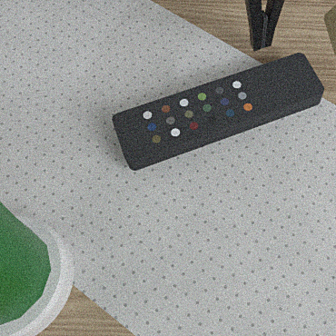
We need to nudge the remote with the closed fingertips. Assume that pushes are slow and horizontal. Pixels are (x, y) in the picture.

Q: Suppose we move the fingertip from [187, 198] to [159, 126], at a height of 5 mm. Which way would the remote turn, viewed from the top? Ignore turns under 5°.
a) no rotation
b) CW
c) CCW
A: b
